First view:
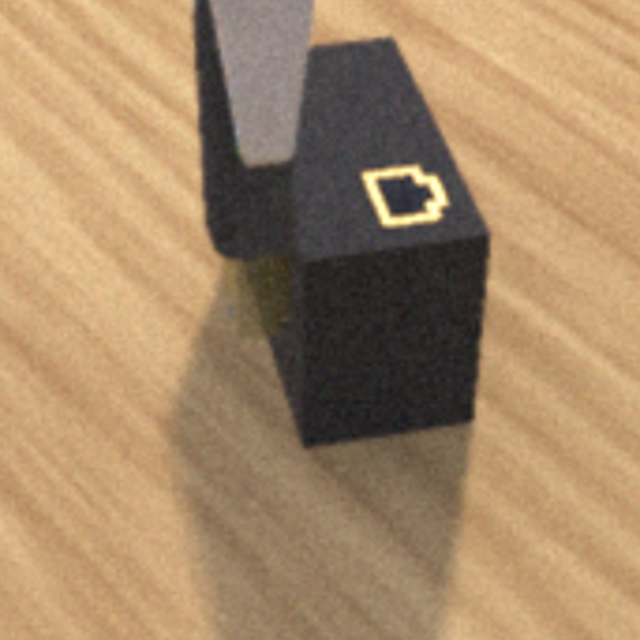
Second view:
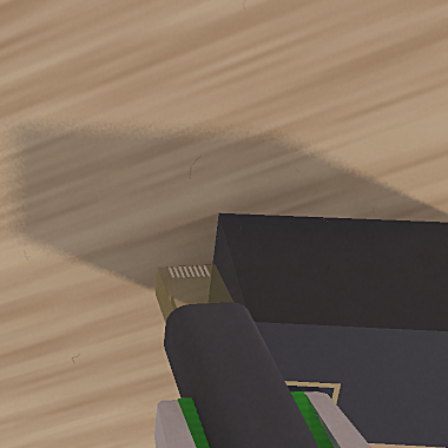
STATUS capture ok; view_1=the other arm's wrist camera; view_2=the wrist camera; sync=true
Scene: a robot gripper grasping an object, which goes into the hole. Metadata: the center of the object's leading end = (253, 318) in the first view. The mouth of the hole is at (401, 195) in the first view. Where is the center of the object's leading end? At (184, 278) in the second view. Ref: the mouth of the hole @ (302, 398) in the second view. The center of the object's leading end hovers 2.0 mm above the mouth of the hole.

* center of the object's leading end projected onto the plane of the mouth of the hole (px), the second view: (183, 272)
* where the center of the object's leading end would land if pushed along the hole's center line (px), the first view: (253, 328)

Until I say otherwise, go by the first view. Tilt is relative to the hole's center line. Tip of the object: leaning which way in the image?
Right

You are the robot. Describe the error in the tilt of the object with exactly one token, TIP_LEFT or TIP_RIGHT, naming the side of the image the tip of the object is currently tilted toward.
TIP_RIGHT
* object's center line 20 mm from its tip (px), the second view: (213, 348)

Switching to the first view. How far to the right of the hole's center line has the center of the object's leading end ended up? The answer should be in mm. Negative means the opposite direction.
-23.6
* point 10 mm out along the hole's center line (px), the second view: (315, 435)
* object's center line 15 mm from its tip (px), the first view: (249, 235)

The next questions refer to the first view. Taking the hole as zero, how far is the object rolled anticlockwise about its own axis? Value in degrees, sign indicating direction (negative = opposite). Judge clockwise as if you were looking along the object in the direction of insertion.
0

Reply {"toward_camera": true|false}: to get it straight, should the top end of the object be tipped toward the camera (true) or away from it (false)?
{"toward_camera": true}

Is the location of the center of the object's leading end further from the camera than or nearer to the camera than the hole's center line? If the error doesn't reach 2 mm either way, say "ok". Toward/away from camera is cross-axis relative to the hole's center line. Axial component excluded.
nearer

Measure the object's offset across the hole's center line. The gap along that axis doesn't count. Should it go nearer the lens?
No
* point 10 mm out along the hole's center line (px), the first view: (403, 147)

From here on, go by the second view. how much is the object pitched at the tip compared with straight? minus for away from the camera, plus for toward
+3°

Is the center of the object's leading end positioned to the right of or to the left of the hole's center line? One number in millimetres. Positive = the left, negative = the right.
16.8

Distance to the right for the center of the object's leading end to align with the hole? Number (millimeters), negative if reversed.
16.8

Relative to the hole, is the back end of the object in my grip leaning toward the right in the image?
Yes
